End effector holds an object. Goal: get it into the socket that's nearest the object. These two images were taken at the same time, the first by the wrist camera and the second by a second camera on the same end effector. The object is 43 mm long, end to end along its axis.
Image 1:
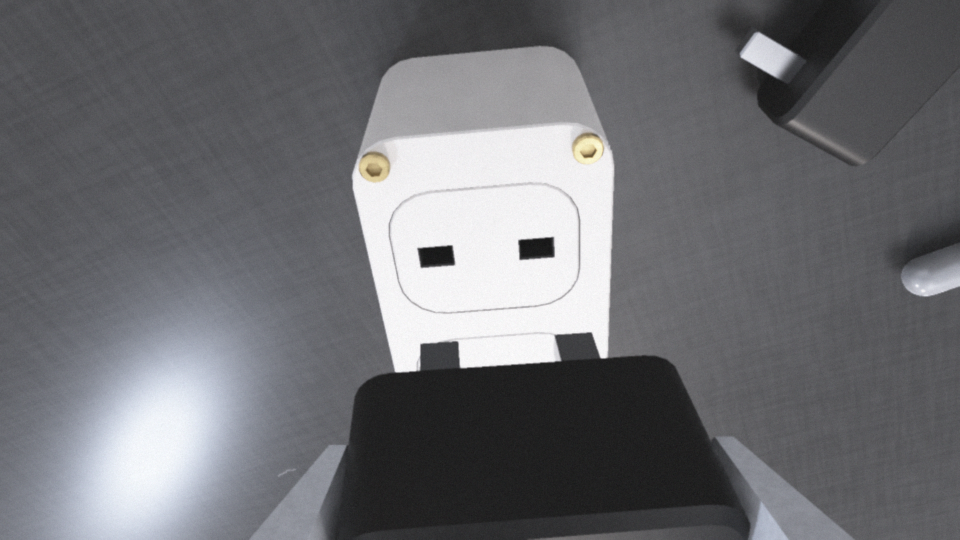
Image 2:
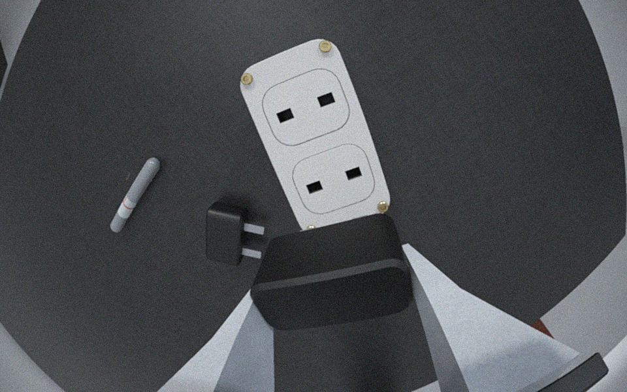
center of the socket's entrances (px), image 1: (486, 252)
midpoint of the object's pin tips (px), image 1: (506, 345)
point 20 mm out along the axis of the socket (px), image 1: (488, 311)
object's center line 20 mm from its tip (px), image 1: (520, 436)
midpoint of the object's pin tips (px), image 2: (334, 226)
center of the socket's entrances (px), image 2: (333, 180)
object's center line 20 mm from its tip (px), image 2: (333, 256)
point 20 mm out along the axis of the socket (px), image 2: (334, 193)
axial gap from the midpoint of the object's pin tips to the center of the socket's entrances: 37.7 mm
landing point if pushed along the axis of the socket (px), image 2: (333, 194)
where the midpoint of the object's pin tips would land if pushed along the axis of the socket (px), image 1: (498, 224)

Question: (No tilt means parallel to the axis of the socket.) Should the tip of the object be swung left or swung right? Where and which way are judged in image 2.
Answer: It should be swung left.

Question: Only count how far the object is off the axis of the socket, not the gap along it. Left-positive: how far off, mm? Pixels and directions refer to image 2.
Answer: 1.0 mm

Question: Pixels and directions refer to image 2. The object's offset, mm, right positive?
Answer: -1.0 mm

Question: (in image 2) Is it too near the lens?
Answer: No

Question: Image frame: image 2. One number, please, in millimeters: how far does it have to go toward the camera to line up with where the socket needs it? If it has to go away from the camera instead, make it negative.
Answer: +7.6 mm

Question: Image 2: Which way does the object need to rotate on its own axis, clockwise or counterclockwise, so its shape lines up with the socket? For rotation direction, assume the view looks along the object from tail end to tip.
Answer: counterclockwise

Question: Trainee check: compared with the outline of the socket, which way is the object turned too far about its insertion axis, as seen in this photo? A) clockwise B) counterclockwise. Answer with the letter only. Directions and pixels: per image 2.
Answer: A

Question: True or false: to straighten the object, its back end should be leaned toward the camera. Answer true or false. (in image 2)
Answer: true

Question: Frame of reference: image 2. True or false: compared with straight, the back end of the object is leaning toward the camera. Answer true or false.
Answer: false

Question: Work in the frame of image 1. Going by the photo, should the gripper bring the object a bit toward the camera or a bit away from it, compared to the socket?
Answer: A bit away from the camera, 7.1 mm.

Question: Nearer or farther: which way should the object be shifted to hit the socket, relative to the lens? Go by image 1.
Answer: Farther
